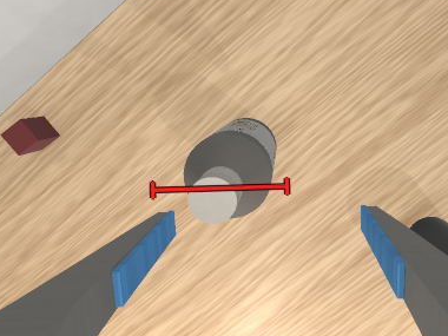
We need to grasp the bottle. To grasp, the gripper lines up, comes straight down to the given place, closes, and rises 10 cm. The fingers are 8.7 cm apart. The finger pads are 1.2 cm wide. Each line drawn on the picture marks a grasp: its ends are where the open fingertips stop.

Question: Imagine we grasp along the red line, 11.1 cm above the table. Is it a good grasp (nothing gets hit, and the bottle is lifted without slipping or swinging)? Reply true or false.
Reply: true
